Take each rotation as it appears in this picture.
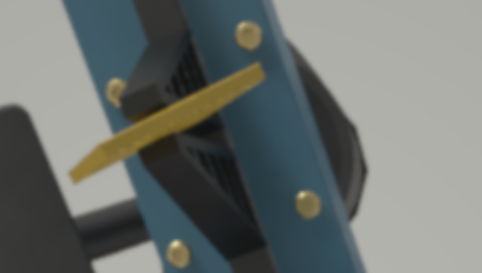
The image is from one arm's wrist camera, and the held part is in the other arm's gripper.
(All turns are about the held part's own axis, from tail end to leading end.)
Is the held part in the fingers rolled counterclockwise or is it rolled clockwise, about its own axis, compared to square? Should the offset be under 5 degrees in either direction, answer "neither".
Counterclockwise
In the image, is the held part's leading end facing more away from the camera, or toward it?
Toward
